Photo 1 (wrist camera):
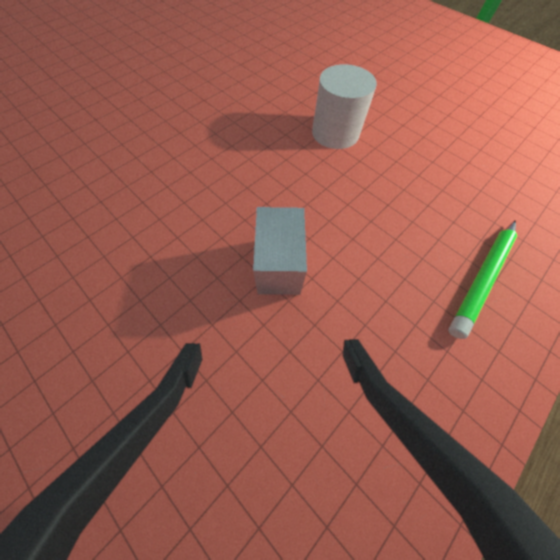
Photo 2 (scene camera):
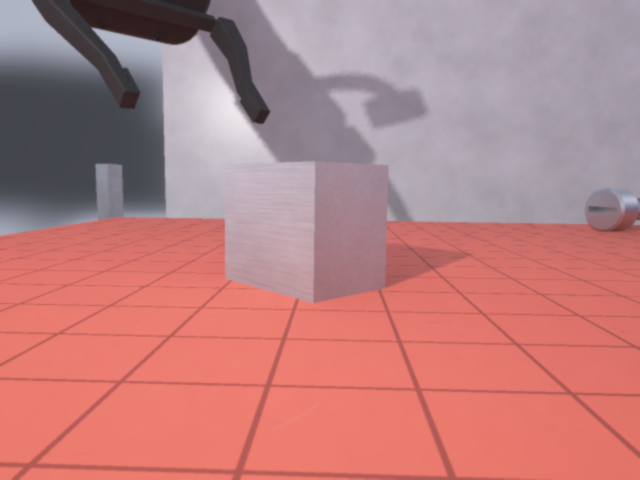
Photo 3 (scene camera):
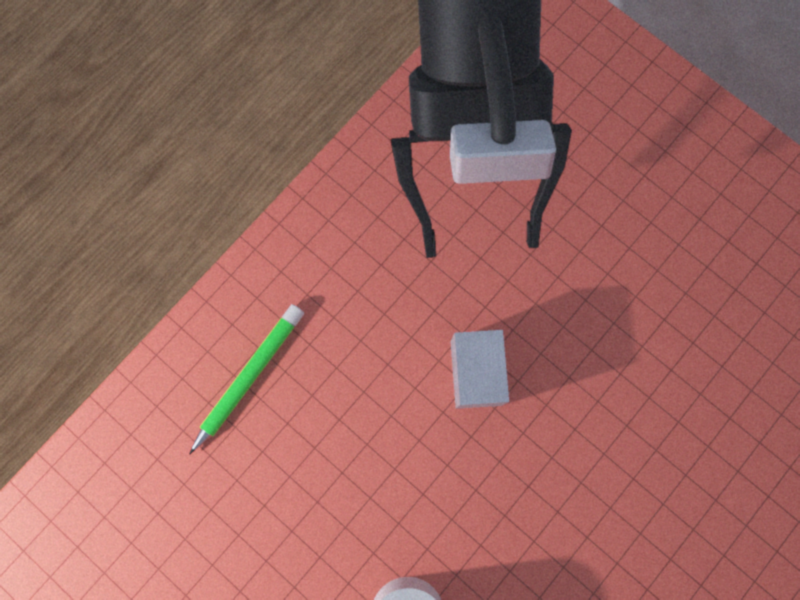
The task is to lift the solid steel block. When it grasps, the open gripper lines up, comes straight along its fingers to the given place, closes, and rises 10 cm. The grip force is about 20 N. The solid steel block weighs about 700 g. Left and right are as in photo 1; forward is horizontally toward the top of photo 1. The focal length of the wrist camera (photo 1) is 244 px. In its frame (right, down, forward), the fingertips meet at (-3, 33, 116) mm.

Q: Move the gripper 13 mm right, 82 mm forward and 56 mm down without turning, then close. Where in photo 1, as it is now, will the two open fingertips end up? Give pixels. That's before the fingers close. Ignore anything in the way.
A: (249, 256) and (330, 255)

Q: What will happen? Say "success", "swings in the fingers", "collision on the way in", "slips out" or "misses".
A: success

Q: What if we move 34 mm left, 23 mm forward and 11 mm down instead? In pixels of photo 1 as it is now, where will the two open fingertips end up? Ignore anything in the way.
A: (149, 310) and (272, 308)

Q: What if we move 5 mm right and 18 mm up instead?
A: (202, 345) and (365, 341)
